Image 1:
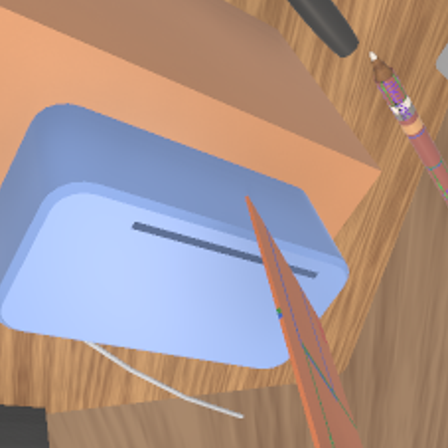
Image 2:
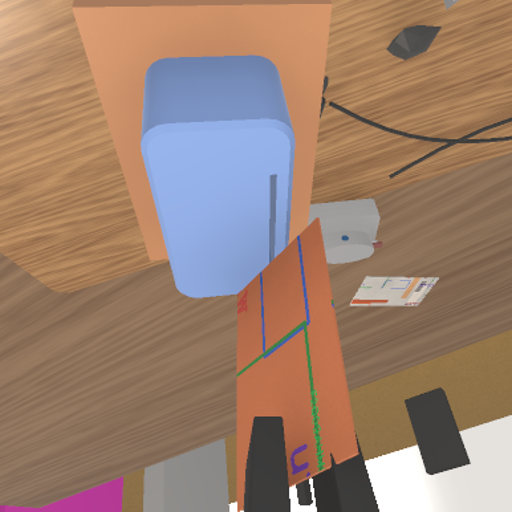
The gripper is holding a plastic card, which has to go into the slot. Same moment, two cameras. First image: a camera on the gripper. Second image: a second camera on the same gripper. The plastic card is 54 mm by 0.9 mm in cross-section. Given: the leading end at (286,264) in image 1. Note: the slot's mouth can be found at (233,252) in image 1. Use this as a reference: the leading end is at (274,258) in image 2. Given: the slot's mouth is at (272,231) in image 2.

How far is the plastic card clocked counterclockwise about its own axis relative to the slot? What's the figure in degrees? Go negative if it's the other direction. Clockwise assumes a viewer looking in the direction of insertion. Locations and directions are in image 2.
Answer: -35

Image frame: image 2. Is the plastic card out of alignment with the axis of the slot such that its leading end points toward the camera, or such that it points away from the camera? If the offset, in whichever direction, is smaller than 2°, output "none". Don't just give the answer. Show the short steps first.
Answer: Leading end at (274,258)
50 mm back along its center line: (282,371)
If it were straight, that would be at (294,375)
The difference has a component of 5.0 px toward the camera
At about 1.26 px/mm, that's 5.0 / 1.26 = 4.0 mm
Its tail end leans asin(4.0 / 50) = 5° that way, so its leading end points away from the camera
=> away

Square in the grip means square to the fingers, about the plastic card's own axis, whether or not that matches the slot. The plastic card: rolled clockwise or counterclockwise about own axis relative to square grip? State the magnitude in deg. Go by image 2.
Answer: clockwise, 28°

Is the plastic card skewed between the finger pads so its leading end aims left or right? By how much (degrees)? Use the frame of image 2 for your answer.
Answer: left, 1°

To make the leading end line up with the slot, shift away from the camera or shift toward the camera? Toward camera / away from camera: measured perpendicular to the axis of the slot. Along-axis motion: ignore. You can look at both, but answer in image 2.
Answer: toward

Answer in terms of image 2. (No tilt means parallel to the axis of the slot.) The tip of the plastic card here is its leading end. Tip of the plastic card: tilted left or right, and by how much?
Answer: Right by 4°

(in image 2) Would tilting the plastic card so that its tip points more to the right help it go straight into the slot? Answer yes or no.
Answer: no

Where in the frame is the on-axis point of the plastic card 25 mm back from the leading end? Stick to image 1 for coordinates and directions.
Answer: (307,332)

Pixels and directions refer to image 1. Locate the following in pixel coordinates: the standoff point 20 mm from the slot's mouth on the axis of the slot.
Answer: (255,305)

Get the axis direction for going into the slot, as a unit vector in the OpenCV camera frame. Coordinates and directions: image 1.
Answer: [-0.39, -0.62, 0.68]

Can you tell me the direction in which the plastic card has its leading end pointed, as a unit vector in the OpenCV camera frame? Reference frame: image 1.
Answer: [-0.29, -0.66, 0.69]

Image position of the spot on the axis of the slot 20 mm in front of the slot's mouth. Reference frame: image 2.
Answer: (279,274)

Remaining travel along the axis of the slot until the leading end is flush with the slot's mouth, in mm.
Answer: 0.4 mm

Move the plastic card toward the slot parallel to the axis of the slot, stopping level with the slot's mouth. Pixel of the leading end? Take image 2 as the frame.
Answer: (274,258)

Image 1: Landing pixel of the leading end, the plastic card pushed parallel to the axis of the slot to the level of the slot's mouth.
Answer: (285,263)

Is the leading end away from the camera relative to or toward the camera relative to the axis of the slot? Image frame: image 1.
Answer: away
